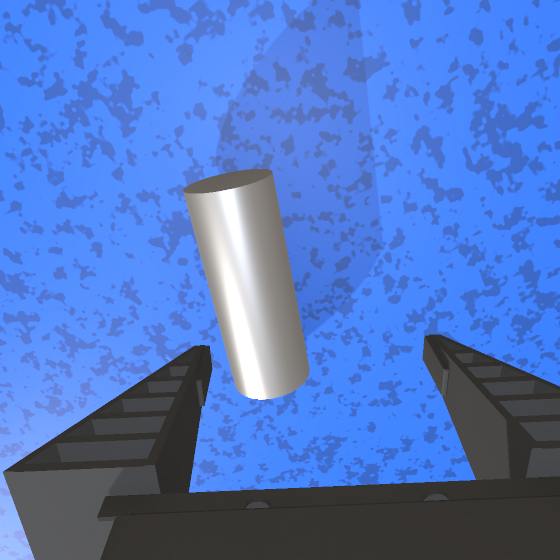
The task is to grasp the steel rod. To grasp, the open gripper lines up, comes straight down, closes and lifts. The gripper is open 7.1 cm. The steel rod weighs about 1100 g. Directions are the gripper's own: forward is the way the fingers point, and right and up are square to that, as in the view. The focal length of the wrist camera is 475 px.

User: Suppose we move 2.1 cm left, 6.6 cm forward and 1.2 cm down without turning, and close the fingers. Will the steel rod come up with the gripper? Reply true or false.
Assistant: false

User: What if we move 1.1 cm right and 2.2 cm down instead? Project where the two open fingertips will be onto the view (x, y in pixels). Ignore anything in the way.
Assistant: (249, 409) and (450, 400)

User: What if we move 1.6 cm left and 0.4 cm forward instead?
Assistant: (166, 352) and (373, 342)

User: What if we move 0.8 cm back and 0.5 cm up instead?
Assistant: (206, 355) and (431, 344)

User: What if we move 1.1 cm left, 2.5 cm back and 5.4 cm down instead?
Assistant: (186, 539) and (400, 530)

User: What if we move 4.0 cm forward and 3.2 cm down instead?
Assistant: (229, 370) and (391, 363)

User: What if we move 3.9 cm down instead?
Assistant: (222, 448) and (415, 439)

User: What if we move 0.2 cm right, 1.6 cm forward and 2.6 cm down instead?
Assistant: (229, 392) and (412, 384)
